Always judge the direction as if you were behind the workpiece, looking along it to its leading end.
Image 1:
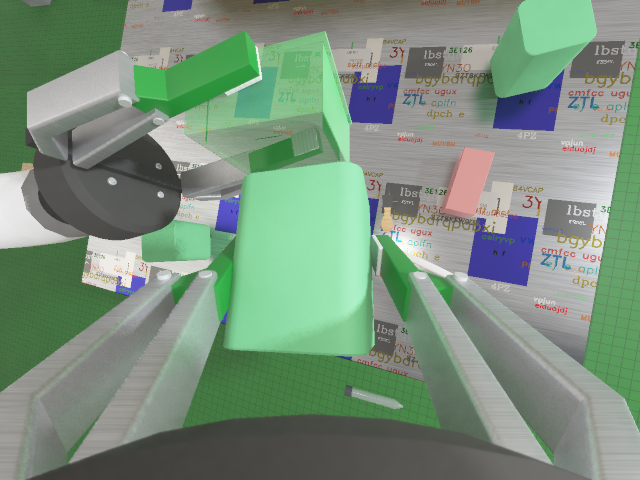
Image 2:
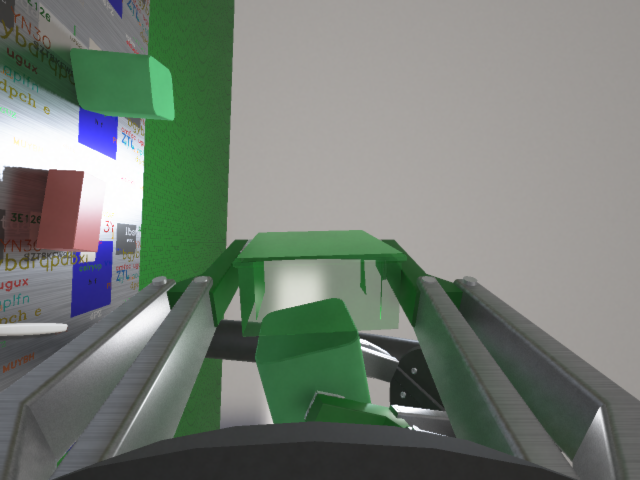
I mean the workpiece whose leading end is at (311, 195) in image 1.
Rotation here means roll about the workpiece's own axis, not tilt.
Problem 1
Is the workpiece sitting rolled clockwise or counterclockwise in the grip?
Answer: Counterclockwise

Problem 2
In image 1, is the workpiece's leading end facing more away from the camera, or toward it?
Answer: Away

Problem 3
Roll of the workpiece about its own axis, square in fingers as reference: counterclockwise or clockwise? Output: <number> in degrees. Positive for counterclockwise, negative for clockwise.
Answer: 16
